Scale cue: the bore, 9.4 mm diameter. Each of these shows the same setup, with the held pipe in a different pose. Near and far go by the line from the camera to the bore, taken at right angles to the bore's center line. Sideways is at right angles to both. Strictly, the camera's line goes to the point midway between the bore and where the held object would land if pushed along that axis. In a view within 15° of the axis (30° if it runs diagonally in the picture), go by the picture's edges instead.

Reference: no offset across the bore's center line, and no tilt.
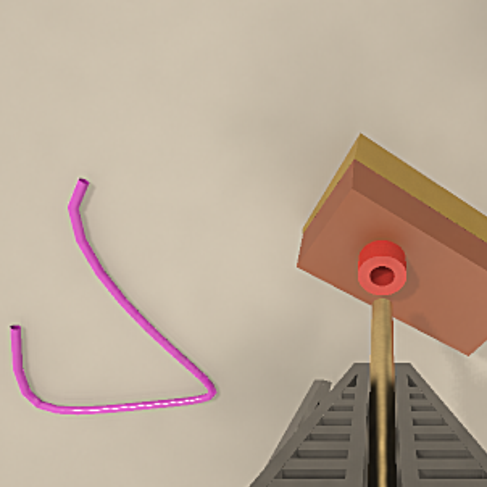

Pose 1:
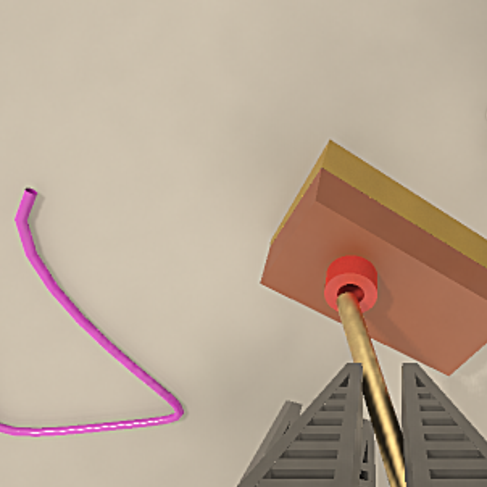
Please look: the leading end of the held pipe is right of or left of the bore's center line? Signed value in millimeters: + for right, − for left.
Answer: -1
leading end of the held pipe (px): (346, 300)
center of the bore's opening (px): (350, 294)
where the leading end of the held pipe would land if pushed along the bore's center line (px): (346, 295)
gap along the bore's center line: 3 mm

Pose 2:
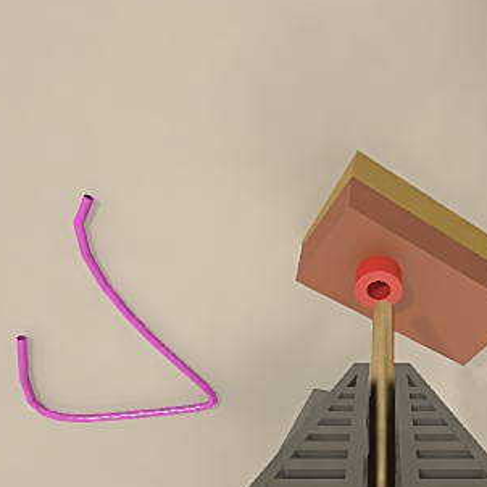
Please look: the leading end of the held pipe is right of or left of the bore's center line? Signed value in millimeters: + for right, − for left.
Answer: 2
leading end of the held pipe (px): (383, 309)
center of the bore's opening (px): (378, 290)
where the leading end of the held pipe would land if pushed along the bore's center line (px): (383, 277)
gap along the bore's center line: 19 mm

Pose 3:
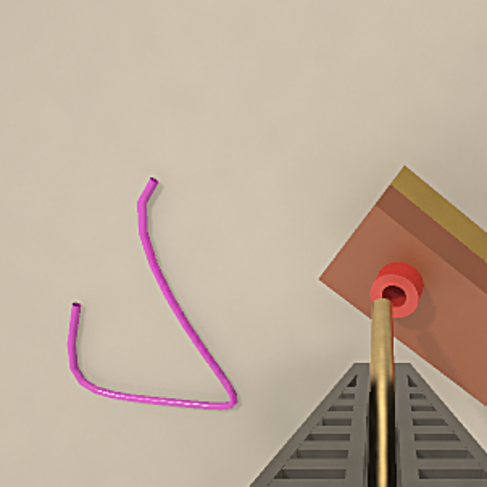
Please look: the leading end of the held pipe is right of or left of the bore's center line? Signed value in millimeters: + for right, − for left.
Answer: -2
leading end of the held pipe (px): (382, 306)
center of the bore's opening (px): (394, 296)
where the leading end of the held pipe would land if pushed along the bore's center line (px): (390, 290)
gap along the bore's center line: 12 mm

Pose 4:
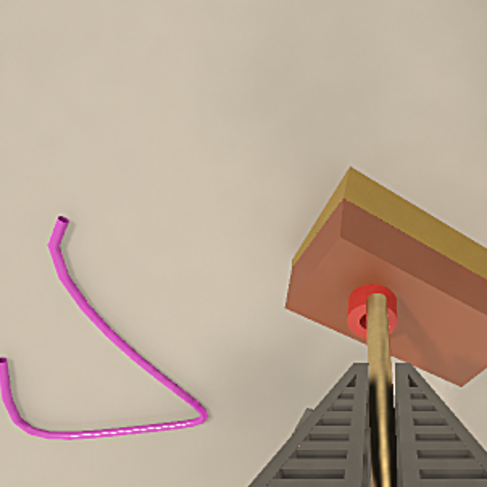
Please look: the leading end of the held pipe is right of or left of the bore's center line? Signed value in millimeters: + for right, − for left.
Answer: 1
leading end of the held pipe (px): (376, 301)
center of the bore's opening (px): (372, 321)
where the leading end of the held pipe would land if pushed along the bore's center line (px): (376, 297)
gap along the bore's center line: 2 mm

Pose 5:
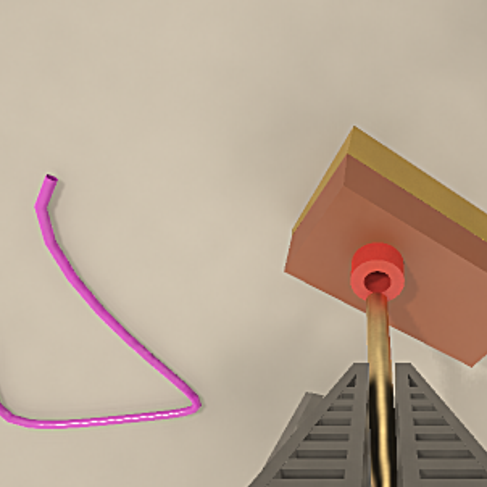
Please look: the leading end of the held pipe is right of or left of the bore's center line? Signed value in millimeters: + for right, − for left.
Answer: 0
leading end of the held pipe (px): (376, 300)
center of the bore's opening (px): (377, 282)
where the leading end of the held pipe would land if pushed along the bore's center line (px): (376, 296)
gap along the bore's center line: 2 mm

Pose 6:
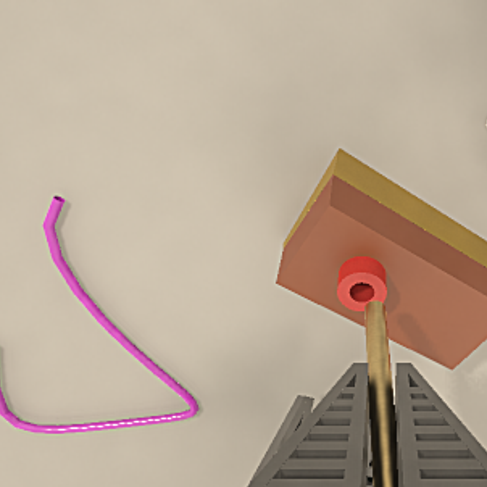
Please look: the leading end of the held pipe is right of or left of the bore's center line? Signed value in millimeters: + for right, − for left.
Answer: 5
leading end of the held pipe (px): (374, 308)
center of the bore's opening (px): (362, 292)
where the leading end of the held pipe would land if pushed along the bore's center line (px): (374, 287)
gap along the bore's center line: 12 mm

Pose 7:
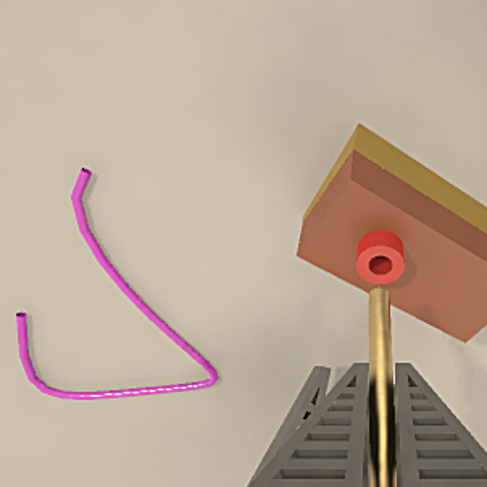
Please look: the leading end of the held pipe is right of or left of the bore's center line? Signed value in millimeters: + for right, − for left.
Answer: -1
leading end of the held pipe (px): (378, 295)
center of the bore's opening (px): (380, 265)
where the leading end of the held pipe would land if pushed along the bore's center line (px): (379, 253)
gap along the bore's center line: 24 mm
